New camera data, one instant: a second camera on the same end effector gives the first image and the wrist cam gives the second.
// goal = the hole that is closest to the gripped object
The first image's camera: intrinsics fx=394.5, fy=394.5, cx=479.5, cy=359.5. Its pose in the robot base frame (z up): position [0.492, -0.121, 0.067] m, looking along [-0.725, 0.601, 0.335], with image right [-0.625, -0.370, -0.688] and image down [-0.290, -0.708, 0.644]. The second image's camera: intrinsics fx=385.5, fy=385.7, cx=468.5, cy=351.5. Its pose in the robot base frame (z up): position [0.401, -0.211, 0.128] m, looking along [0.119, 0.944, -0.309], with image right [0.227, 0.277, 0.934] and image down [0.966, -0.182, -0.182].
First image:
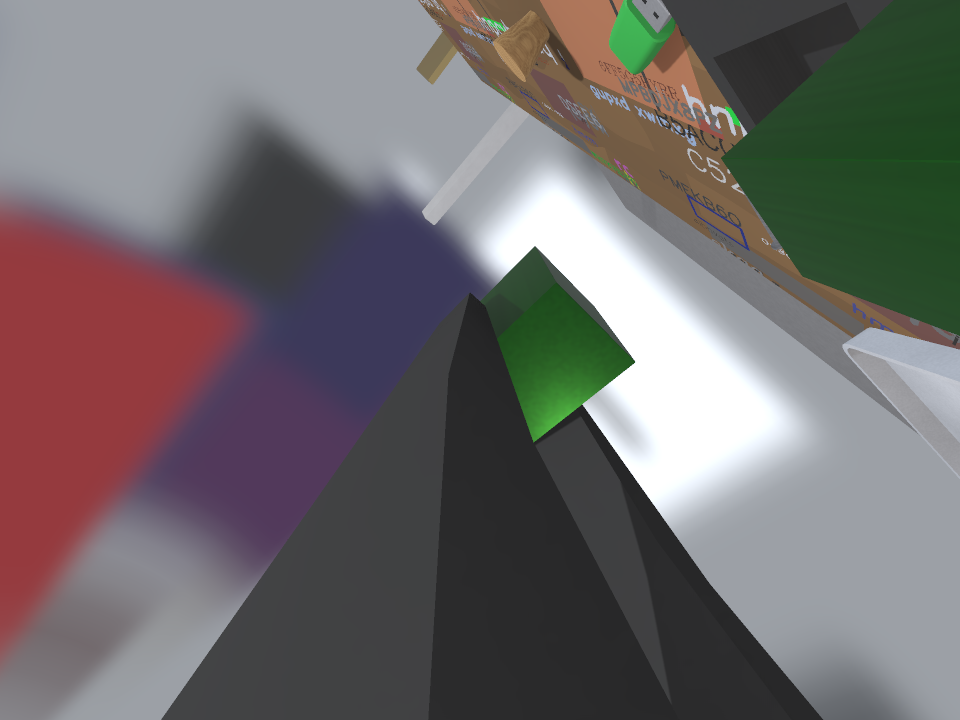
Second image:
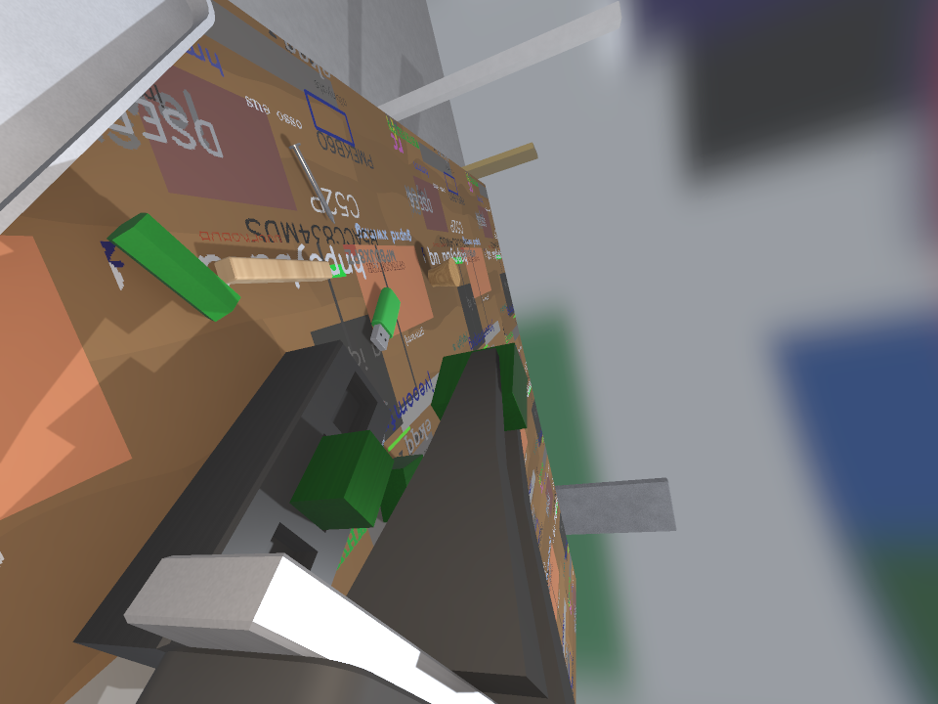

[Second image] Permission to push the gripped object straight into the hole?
Yes. It's lined up and straight, so push it straight in.
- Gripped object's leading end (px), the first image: (579, 297)
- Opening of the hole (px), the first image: (799, 97)
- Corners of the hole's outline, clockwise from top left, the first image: (713, 57), (846, 1), (918, 151), (773, 152)
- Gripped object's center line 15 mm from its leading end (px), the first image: (518, 351)
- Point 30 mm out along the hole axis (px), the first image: (629, 251)
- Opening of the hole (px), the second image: (356, 410)
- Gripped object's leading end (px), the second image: (446, 396)
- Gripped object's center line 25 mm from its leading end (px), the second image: (509, 385)
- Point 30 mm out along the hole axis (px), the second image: (421, 400)
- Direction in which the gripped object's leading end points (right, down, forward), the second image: [-0.93, 0.19, 0.31]
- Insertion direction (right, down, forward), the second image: [-0.93, 0.18, 0.31]
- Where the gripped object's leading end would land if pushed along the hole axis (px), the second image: (356, 410)
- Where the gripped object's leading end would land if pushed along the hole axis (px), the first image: (800, 97)
